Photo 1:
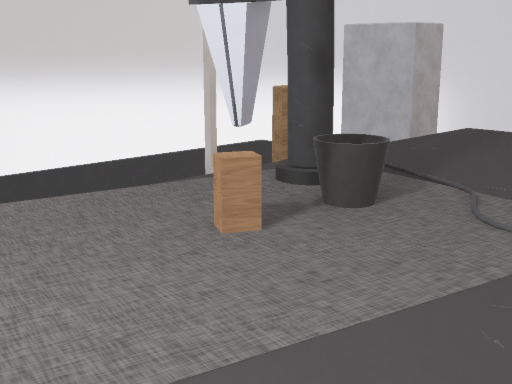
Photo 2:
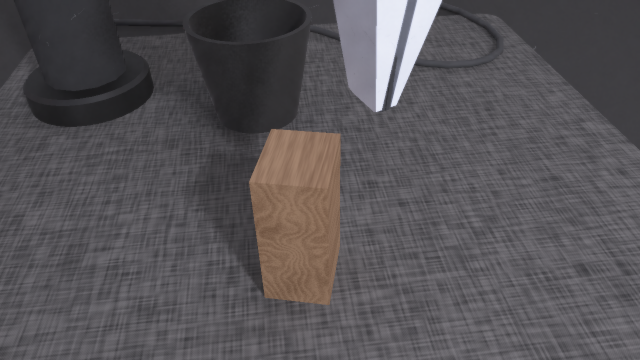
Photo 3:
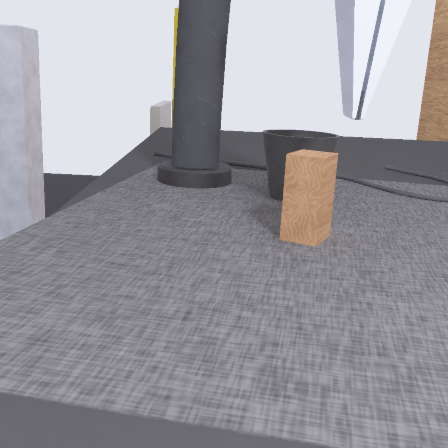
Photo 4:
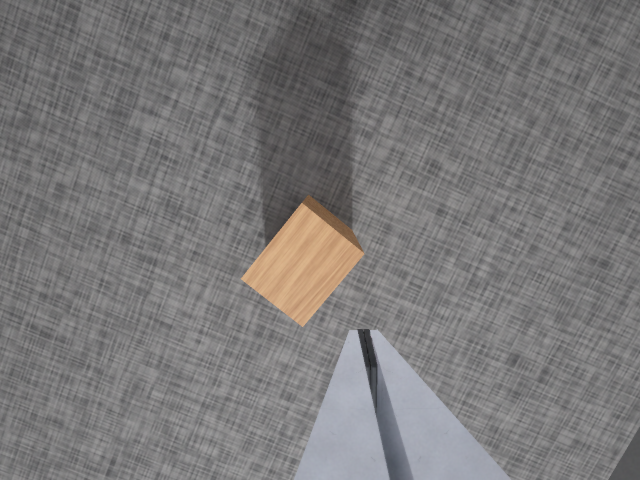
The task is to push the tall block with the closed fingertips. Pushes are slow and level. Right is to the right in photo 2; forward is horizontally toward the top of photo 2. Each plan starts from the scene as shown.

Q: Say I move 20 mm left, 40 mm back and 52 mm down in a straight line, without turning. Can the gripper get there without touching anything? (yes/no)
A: yes

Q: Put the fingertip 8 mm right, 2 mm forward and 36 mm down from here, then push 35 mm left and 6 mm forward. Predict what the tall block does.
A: It starts to tip over.
